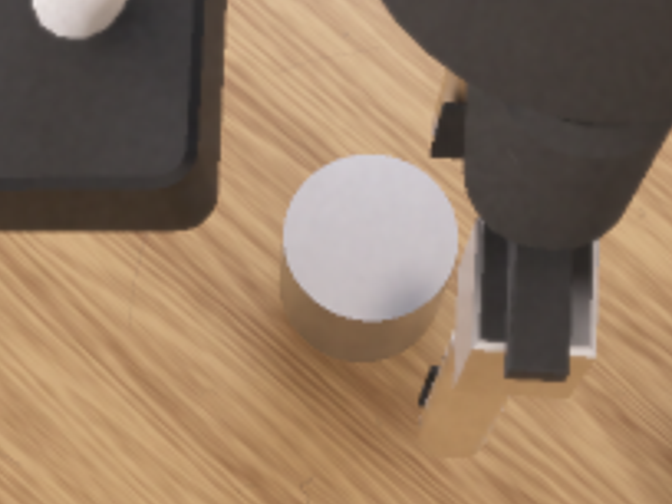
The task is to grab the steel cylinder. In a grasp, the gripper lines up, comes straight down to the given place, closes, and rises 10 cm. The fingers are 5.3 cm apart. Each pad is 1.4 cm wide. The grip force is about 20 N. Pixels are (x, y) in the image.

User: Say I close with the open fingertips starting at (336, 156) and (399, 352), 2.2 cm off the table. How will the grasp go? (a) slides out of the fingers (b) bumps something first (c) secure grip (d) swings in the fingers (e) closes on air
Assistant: c
